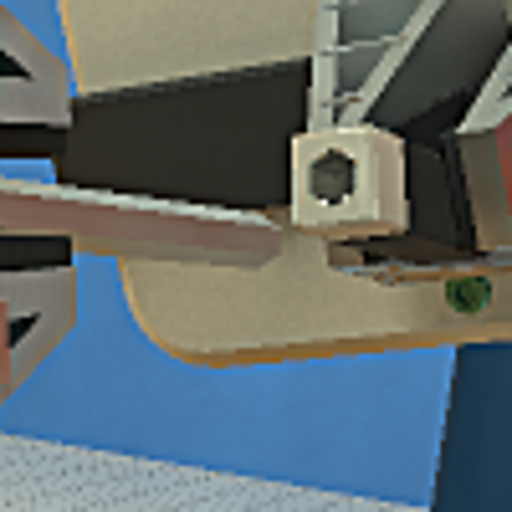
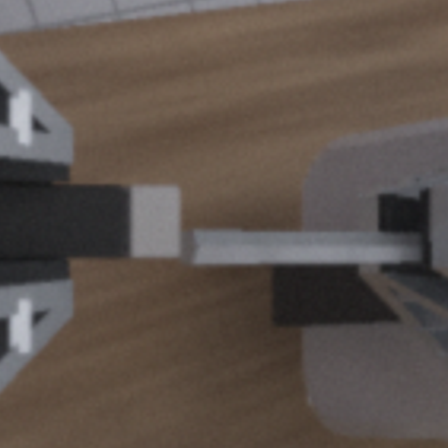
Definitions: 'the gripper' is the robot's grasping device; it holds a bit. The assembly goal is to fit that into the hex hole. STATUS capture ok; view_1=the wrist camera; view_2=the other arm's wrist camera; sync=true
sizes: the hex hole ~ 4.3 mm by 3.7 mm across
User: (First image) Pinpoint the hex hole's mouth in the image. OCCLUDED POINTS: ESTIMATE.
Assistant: [332, 178]
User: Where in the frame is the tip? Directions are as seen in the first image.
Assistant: [259, 241]
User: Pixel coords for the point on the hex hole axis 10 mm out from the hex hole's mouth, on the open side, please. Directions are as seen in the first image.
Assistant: [270, 156]
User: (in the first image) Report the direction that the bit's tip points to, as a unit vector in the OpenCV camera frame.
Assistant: [0.44, 0.05, 0.90]
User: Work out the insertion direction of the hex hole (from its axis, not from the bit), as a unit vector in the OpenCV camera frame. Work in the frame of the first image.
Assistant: [0.43, 0.12, 0.89]
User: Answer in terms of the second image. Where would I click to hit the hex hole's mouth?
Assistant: [160, 221]
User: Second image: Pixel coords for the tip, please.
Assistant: [185, 247]
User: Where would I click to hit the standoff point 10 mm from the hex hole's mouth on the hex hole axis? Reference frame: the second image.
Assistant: [240, 221]
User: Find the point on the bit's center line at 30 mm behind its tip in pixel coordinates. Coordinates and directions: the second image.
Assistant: [378, 247]
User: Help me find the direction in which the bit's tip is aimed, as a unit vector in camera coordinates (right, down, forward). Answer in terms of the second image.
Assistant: [-0.76, -0.01, -0.65]
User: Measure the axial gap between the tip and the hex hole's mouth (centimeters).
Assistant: 0.70 cm
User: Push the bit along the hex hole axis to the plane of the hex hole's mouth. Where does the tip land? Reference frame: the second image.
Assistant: [129, 248]
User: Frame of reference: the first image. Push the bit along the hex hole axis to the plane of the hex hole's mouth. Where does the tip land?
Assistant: [302, 253]
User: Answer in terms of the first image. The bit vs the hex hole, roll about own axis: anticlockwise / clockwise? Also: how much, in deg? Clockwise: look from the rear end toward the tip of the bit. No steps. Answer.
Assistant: Clockwise, 6°
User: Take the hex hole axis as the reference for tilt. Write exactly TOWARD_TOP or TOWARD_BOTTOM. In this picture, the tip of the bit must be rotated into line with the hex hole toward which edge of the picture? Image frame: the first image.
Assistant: TOWARD_BOTTOM
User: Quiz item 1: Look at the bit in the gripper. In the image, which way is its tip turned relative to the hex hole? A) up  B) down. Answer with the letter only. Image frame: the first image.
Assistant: A
